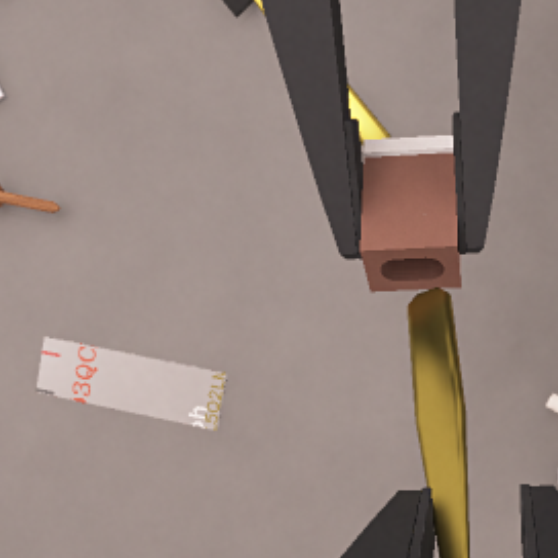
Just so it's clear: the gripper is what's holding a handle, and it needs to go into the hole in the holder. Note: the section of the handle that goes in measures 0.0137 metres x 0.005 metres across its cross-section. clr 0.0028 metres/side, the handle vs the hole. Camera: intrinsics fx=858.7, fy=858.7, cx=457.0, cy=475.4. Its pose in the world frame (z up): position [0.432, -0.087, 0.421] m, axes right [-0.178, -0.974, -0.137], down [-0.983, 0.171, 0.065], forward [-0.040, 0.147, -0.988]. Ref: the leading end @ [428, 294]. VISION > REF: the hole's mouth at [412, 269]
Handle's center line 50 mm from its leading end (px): [440, 417]
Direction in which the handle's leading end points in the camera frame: [-0.09, -0.76, 0.64]
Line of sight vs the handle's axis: 38°
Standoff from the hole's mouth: 11.0 mm
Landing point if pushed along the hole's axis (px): [428, 264]

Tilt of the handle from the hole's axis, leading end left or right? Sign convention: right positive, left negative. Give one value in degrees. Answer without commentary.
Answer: -3

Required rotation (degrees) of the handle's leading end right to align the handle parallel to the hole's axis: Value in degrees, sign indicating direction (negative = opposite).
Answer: 3

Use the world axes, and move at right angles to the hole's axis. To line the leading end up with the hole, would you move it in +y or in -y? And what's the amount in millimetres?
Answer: +y, 5.3 mm

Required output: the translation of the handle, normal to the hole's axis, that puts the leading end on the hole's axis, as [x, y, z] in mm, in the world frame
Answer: [-0.4, 5.3, -1.6]

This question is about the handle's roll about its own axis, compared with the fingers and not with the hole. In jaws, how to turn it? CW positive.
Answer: +17°

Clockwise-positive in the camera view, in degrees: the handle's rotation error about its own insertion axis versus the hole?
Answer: -17°

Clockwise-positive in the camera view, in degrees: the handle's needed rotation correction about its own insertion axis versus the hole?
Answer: 17°

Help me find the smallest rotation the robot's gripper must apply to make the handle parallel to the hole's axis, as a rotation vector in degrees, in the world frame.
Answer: [-4, -14, -6]

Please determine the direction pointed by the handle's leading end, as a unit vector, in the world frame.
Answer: [0.74, 0.05, -0.67]

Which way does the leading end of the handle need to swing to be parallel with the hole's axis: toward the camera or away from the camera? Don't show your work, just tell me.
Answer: Toward

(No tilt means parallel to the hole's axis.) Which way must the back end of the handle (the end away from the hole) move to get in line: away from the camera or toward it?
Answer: Away from the camera

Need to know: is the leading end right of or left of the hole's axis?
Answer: Right
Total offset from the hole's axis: 5.6 mm
